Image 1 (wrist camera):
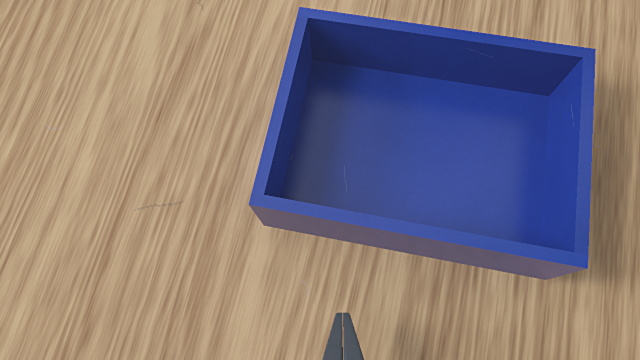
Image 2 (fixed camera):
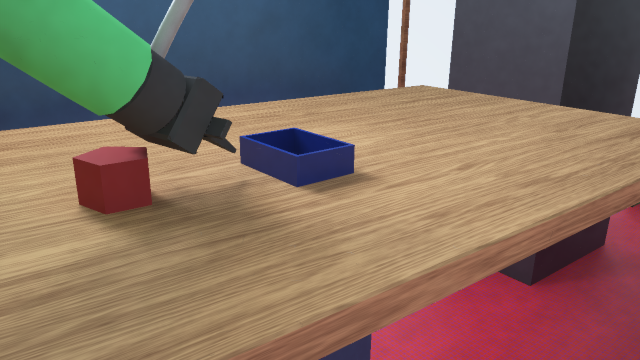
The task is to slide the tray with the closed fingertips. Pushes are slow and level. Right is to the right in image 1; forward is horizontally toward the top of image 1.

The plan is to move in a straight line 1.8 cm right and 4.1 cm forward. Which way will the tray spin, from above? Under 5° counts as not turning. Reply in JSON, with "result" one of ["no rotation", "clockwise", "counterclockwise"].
{"result": "no rotation"}

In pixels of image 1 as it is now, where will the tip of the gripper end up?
(397, 184)

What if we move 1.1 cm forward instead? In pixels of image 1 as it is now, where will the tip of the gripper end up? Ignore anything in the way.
(342, 280)

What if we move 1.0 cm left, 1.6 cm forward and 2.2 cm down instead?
(314, 271)
